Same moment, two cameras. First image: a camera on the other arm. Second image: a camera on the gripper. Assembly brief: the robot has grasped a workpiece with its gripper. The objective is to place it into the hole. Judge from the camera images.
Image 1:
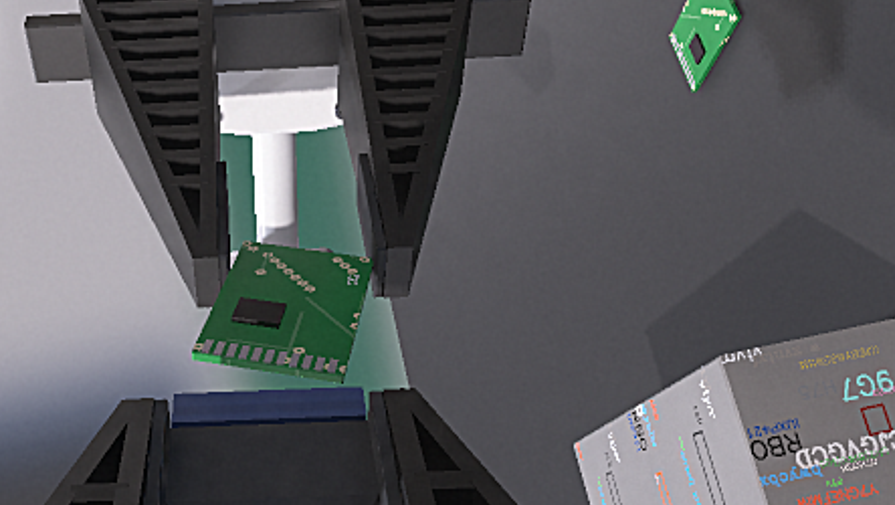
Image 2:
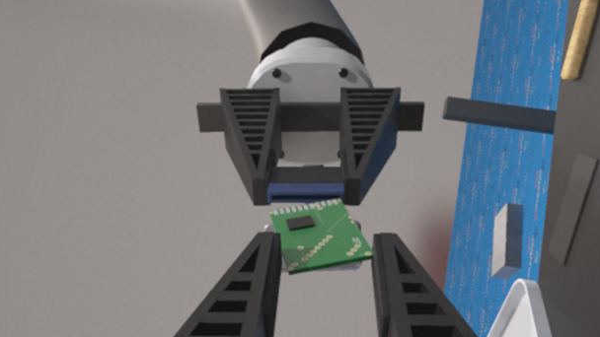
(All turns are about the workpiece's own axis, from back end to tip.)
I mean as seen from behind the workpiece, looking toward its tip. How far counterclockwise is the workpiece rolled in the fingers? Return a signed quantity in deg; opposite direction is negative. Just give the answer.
4.4
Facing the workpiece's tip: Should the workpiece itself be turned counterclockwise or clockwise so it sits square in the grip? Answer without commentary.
counterclockwise
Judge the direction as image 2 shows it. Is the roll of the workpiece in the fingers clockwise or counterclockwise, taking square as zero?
counterclockwise
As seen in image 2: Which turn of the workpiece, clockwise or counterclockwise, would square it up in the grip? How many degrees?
clockwise, 4.4 degrees
